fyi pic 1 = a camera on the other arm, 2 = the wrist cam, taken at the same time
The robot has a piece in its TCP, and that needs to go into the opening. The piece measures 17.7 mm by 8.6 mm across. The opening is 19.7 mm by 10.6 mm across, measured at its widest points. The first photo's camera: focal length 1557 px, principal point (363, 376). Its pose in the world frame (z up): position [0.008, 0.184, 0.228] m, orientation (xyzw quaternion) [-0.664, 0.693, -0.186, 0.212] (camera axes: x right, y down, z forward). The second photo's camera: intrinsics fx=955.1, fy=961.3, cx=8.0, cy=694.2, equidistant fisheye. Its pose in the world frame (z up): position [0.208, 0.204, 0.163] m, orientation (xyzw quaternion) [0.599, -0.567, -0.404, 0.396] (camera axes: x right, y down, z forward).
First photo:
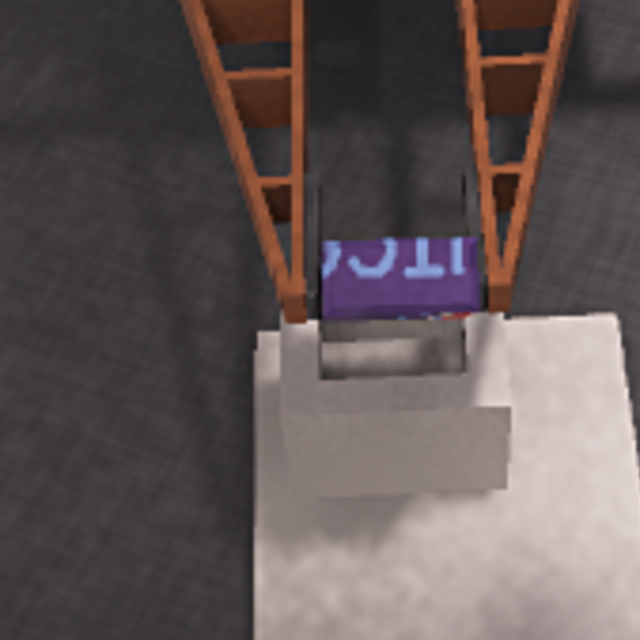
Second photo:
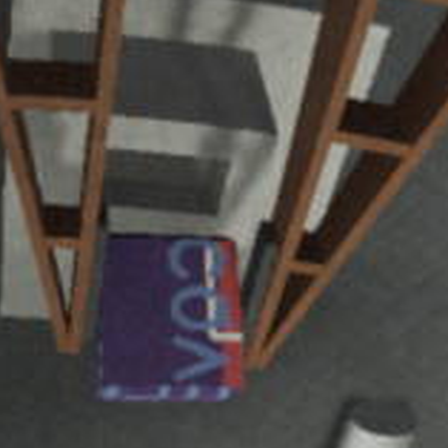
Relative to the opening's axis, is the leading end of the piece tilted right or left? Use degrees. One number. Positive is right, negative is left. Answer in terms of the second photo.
3
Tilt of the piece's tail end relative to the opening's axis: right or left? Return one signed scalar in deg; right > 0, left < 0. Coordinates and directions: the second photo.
-3
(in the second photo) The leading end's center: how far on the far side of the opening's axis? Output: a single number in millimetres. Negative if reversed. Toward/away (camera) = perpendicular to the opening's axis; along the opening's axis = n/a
-0.2
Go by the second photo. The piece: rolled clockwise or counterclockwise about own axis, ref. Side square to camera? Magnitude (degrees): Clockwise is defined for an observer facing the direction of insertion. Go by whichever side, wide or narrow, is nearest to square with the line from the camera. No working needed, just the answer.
11° clockwise
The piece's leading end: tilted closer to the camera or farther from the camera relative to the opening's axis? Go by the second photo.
closer
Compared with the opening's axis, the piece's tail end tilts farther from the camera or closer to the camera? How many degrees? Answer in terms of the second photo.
33° farther
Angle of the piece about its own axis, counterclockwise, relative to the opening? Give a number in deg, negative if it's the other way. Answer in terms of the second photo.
0
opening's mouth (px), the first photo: (392, 343)
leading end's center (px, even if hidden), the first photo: (389, 287)
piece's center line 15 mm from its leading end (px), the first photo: (398, 279)
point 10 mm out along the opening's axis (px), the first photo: (389, 301)
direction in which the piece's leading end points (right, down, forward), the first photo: [-0.05, 0.00, 1.00]
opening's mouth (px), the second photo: (155, 181)
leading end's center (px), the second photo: (161, 240)
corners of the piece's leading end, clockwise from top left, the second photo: (104, 232), (226, 236), (214, 248), (98, 245)
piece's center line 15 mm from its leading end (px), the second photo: (166, 352)
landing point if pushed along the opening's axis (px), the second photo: (155, 180)
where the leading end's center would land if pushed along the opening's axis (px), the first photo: (392, 342)
